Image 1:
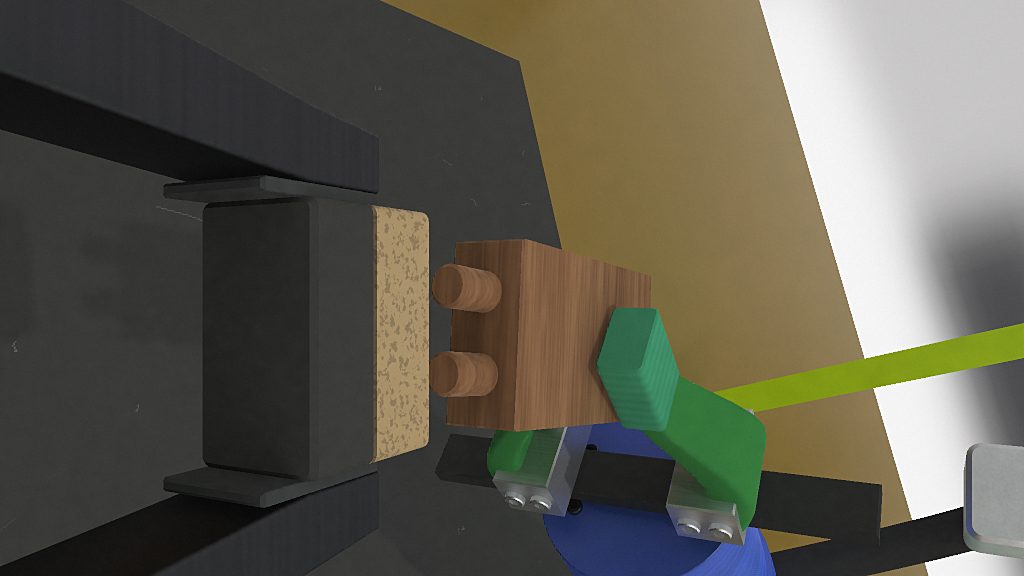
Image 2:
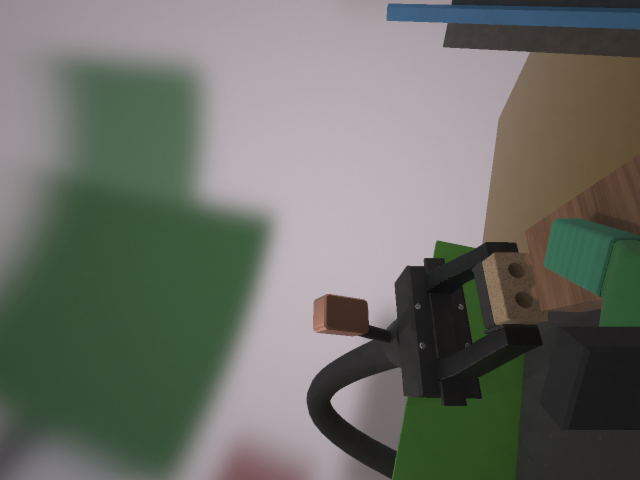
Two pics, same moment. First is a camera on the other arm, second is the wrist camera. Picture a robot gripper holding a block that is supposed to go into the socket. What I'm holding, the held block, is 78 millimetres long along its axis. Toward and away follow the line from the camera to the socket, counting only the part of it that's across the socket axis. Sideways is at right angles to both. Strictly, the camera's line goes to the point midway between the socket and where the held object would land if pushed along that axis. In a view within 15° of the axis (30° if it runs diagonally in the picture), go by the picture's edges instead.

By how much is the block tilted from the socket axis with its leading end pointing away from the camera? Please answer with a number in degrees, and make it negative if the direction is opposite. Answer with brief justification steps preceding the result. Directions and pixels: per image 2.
If it were straight, the block would be seen about 38° from end-on
It's seen about 32° from end-on
Its rear end leans 38 - 32 = 6° nearer to the camera, so its leading end points further from the camera
=> +6
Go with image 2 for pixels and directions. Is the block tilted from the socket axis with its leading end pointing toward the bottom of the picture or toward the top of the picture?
Up
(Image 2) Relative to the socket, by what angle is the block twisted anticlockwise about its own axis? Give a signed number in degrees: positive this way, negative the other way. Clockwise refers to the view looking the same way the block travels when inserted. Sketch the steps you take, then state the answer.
Across its leading end, its midline runs from [530, 252] to [540, 301]
Matched to the socket, that would run from [530, 252] to [540, 301]
So it's rolled about 0°
=> 0
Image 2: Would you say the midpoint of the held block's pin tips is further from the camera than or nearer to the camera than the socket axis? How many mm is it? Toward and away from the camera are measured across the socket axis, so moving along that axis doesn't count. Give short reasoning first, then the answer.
Image 2: leading end at [535, 276], socket at [520, 284]
Image 1: leading end at [444, 329], socket at [376, 328]
Let g be the gap along the axis, d the offset away from image 2's camera, and s the offset downward in image 2
s ≈ -0.3 mm
In image 2 it looks 7.9 mm out along the axis: 0.58 g + 0.81 d = 7.9
In image 1 it looks 12.4 mm out along the axis: 0.6 g - 0.68 d - 0.41 s = 12.4
Solving: g = 17.4 mm, d = -2.7 mm
=> 2.7 mm nearer
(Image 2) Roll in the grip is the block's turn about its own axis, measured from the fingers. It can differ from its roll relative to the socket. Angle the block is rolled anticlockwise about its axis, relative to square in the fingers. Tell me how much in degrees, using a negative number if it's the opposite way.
-1
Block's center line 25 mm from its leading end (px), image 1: [516, 336]
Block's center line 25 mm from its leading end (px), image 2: [569, 262]
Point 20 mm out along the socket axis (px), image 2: [543, 272]
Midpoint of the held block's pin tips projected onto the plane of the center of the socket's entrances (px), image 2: [515, 286]
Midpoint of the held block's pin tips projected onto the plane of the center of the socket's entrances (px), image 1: [388, 334]
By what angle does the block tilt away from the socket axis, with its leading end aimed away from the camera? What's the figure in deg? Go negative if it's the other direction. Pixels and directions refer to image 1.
+4
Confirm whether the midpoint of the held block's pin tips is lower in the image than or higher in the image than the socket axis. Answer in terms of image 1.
Lower
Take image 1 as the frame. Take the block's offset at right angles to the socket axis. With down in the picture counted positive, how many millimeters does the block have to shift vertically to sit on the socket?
-1.1 mm
